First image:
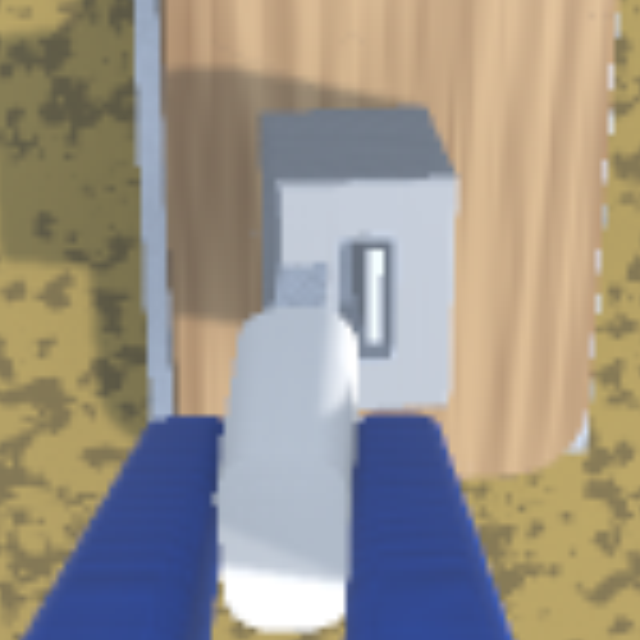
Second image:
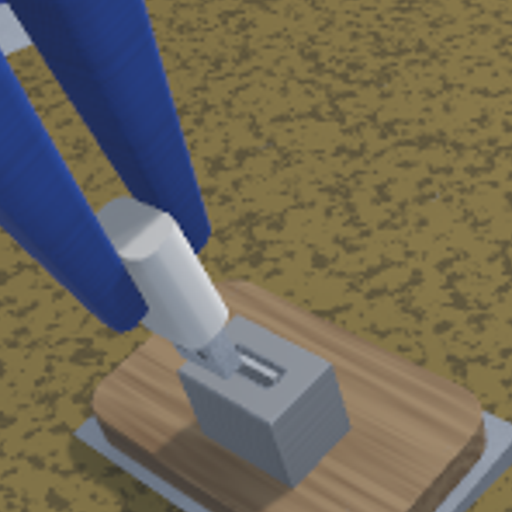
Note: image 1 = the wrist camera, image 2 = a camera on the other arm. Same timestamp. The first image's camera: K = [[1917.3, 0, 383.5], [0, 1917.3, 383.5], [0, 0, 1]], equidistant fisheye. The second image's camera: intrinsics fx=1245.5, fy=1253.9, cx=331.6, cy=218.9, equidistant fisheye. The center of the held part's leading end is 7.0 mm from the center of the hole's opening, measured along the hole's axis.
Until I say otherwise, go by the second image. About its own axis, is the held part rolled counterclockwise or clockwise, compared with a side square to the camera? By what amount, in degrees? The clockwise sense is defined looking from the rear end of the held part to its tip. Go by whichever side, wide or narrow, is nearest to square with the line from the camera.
24 degrees counterclockwise

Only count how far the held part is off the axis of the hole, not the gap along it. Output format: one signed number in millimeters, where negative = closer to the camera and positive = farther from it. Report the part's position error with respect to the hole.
-1.9

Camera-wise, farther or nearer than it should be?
Nearer

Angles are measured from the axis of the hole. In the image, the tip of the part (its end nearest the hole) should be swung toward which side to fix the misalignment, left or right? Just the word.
left

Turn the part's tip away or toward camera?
toward

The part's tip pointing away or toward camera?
away

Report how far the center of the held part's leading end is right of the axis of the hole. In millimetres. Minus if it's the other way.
-6.2

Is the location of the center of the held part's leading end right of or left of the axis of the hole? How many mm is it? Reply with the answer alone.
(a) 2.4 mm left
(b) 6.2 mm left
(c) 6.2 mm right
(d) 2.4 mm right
b

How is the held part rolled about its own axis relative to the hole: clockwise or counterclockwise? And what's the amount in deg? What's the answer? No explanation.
2 degrees counterclockwise
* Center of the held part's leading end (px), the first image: [306, 323]
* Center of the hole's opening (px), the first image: [366, 300]
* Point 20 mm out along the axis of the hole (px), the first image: [397, 406]
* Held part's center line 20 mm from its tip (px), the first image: [295, 438]
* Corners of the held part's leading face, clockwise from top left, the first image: [278, 263], [329, 262], [334, 381], [284, 382]
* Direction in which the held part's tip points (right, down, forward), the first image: [0.01, -0.49, 0.87]
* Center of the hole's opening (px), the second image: [252, 366]
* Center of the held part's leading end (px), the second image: [211, 359]
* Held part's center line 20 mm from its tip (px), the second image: [167, 289]
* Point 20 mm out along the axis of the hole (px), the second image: [223, 286]
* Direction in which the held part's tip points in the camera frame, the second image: [0.29, 0.65, 0.70]
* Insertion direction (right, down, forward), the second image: [0.20, 0.74, 0.64]
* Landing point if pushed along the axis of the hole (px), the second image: [222, 385]
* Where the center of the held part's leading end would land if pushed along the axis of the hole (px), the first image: [298, 289]
